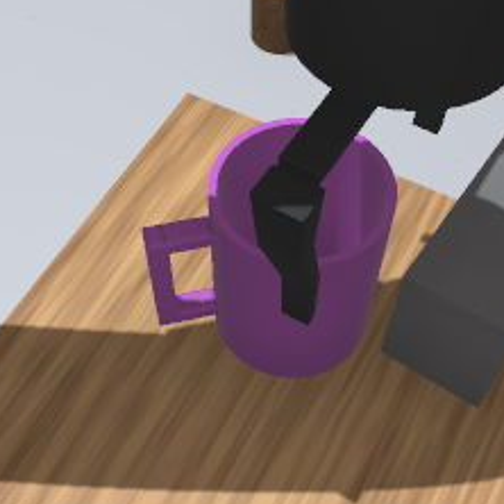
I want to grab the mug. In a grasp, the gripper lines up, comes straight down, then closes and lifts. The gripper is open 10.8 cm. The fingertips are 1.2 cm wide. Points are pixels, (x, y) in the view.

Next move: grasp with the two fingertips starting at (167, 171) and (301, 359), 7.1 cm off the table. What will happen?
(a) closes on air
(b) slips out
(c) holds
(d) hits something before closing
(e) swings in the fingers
c
